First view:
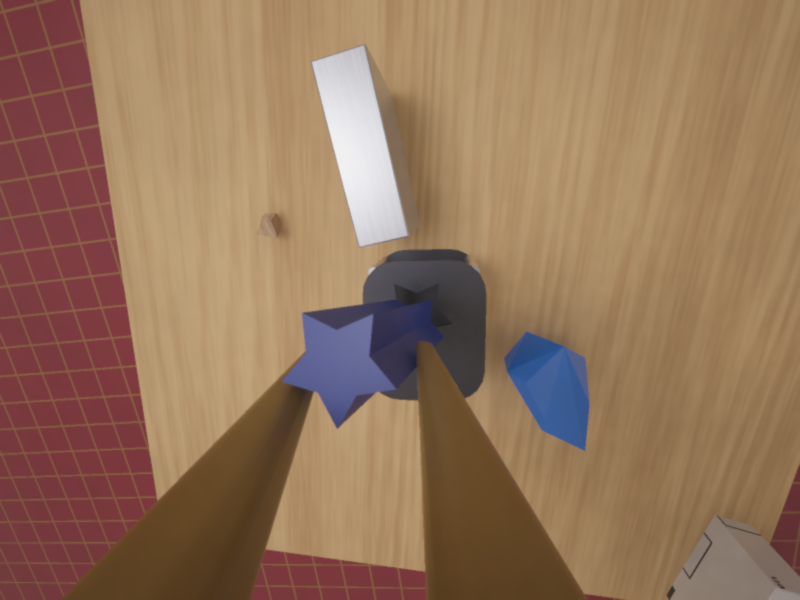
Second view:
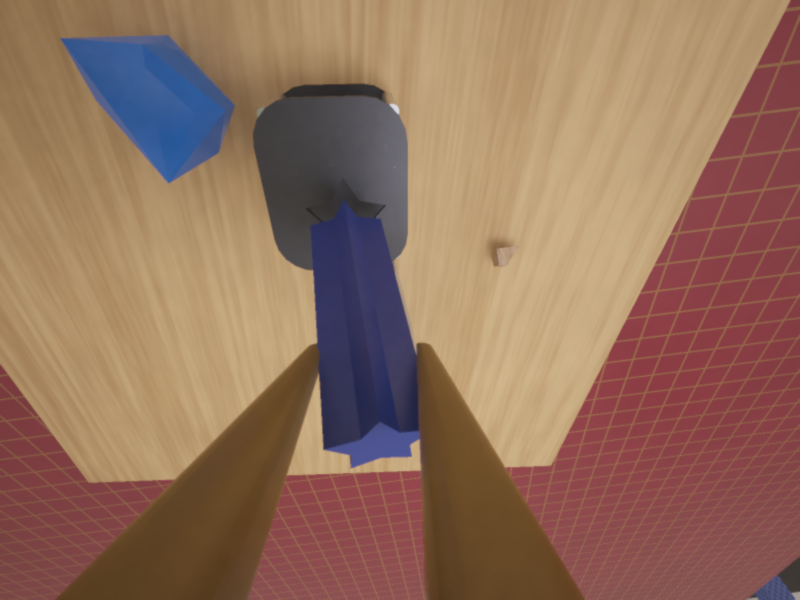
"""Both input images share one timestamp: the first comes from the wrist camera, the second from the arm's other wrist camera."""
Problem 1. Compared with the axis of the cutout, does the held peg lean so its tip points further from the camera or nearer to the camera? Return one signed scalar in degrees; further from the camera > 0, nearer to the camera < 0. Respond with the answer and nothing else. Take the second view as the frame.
-12
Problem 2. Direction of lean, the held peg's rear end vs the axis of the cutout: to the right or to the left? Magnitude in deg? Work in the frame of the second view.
right, 9°
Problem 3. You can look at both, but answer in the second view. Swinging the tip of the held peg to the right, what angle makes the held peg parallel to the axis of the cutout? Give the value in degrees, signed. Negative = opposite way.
9
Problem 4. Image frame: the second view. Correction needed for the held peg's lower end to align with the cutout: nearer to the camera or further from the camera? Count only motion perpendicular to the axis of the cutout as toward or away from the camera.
further
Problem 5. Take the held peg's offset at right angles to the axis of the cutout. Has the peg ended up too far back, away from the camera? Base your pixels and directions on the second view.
No
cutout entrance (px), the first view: (417, 312)
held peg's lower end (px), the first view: (413, 325)
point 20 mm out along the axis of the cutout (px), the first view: (413, 326)
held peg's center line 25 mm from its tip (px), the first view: (399, 332)
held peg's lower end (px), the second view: (346, 231)
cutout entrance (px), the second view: (347, 219)
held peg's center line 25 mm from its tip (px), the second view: (354, 276)
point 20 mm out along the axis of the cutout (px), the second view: (345, 240)
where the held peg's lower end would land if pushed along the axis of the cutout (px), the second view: (348, 215)
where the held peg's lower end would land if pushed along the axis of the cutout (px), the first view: (415, 315)
